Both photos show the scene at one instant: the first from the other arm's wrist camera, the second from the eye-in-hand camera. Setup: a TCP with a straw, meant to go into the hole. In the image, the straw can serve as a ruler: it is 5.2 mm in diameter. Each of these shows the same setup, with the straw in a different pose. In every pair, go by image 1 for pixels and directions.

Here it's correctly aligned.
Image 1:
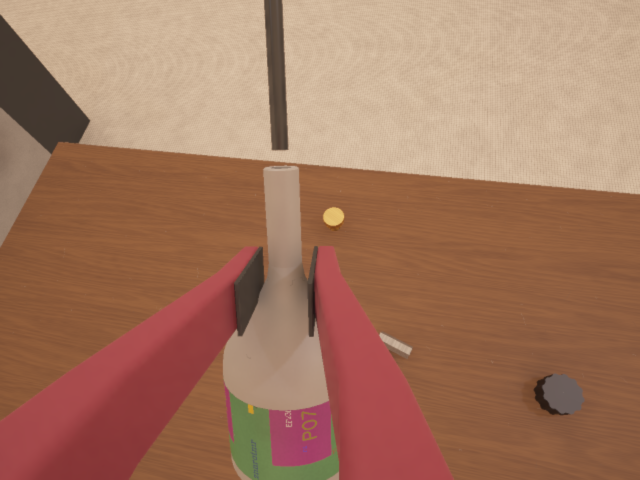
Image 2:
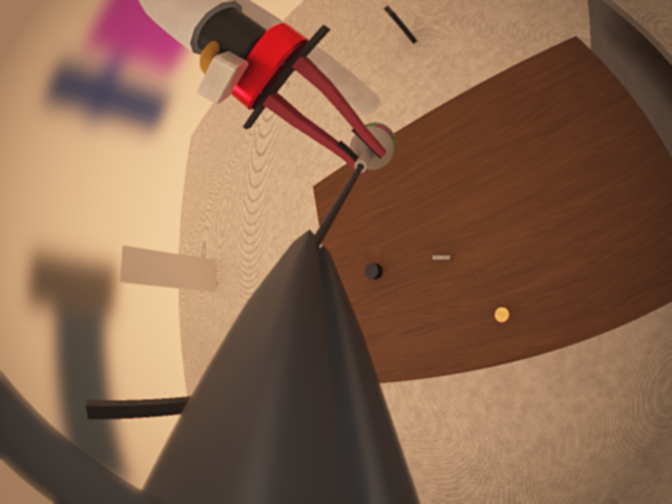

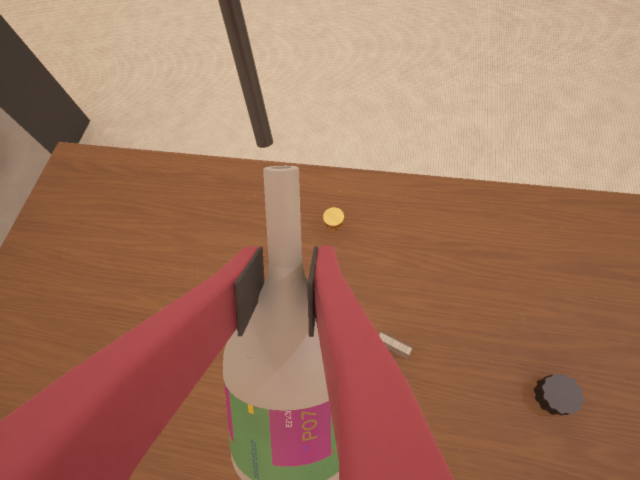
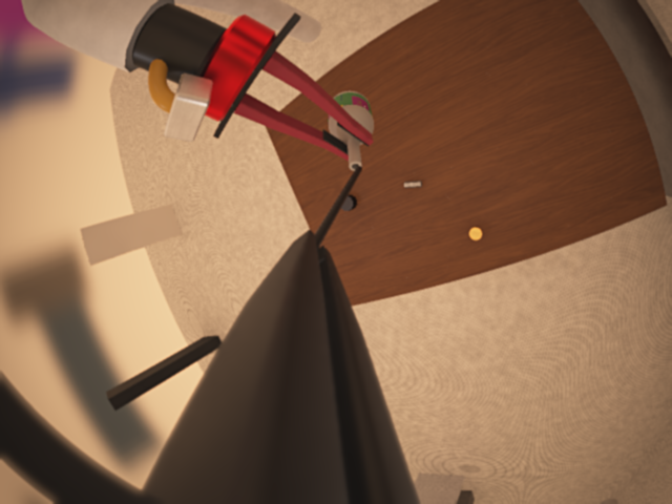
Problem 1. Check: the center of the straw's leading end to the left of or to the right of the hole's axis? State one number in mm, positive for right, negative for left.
-4

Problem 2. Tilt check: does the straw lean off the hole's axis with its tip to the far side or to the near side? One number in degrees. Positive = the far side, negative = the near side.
+25
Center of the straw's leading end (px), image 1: (265, 143)

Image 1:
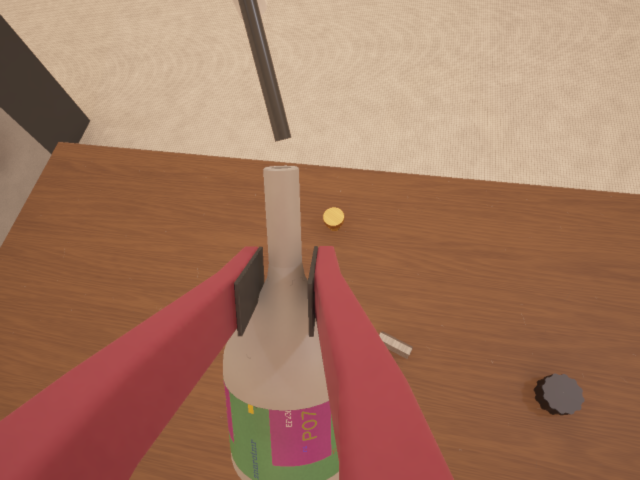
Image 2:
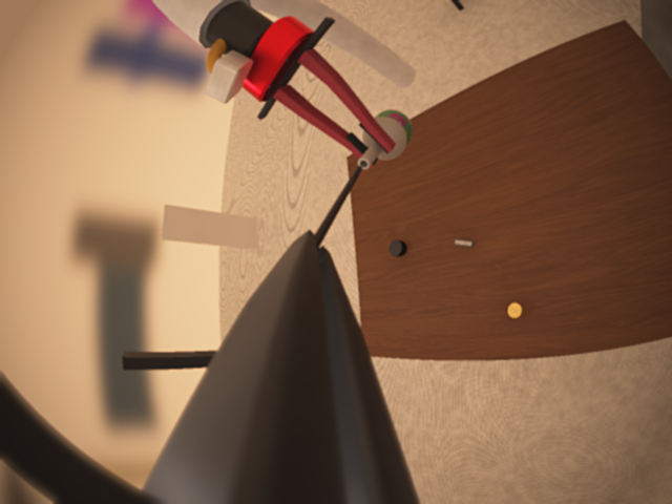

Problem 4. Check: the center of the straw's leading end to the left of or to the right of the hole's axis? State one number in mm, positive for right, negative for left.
+1

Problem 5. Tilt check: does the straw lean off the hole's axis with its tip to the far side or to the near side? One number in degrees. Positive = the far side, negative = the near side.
-3
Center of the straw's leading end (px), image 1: (283, 139)

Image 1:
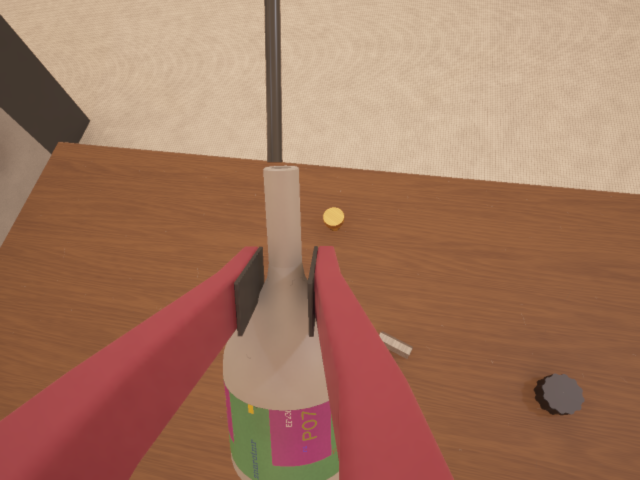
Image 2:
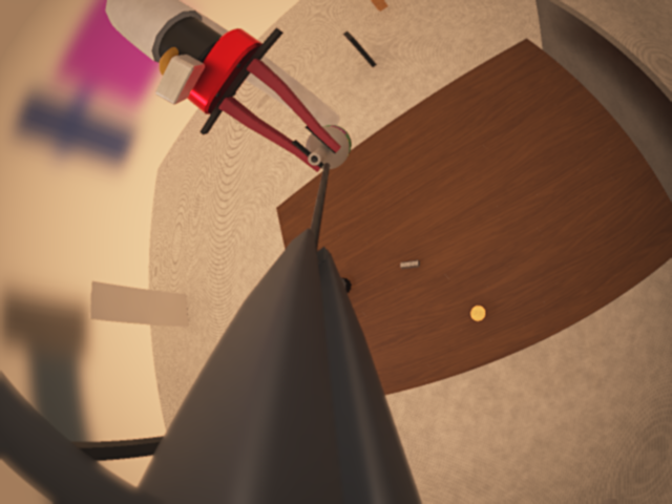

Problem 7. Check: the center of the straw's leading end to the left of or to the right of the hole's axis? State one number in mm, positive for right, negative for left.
-2

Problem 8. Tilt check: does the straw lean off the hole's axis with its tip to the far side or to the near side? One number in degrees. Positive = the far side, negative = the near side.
-8
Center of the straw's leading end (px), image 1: (274, 162)
